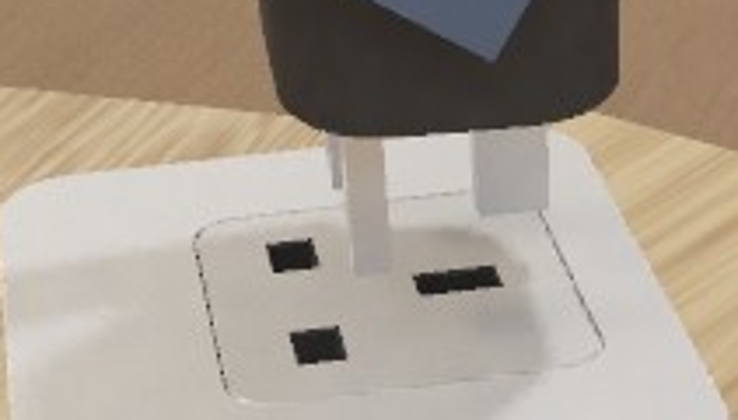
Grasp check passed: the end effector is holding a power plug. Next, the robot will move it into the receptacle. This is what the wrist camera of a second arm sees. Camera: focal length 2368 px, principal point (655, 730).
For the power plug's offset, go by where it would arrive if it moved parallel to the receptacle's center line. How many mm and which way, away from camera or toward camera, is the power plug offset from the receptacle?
4 mm away from the camera.
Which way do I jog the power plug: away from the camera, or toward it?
toward
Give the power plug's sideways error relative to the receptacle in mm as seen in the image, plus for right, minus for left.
+7 mm
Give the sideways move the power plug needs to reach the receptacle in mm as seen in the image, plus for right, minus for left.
-7 mm
